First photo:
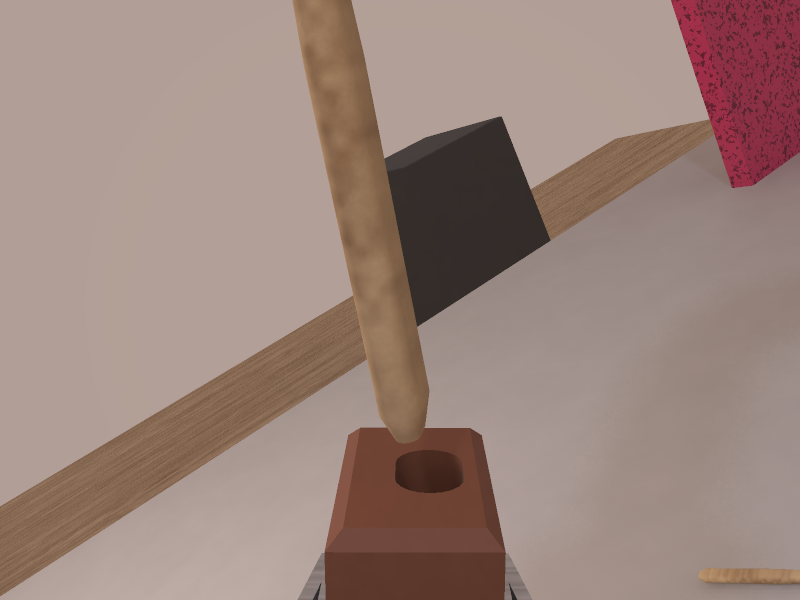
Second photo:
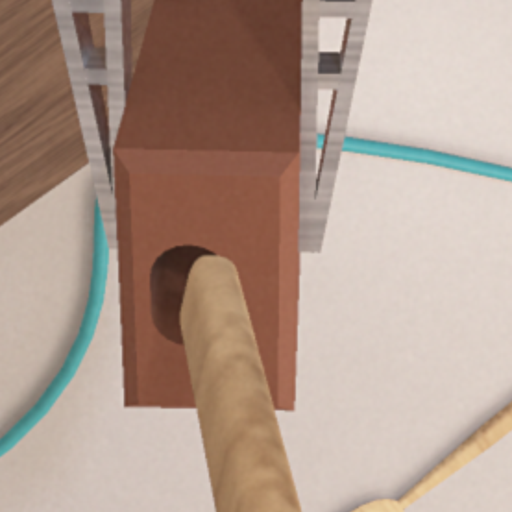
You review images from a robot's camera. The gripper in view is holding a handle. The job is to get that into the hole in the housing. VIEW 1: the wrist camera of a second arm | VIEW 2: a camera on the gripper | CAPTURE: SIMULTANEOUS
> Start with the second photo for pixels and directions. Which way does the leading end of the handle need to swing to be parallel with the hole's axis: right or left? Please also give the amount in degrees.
10° right
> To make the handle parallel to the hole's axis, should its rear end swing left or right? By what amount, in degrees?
10° left
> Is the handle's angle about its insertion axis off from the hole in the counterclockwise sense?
No.
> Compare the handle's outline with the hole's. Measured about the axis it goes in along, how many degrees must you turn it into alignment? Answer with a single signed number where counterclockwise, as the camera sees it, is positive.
+13 degrees
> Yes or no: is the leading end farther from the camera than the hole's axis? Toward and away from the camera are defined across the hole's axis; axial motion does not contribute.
no
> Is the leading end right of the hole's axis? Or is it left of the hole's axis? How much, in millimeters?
1.4 mm right
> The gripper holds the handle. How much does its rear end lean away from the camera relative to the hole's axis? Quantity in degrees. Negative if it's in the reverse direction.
-5
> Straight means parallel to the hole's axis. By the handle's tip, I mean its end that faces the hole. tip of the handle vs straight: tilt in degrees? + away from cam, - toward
+5°
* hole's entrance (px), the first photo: [429, 470]
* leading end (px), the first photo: [410, 431]
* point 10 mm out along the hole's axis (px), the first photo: [429, 401]
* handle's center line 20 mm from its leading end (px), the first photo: [379, 281]
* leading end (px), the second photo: [204, 279]
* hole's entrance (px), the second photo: [189, 296]
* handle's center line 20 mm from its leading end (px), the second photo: [226, 375]
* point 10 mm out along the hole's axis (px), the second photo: [182, 344]
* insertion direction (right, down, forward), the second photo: [0.01, -0.44, 0.90]
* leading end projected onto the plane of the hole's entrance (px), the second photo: [210, 239]
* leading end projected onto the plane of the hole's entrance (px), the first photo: [410, 495]
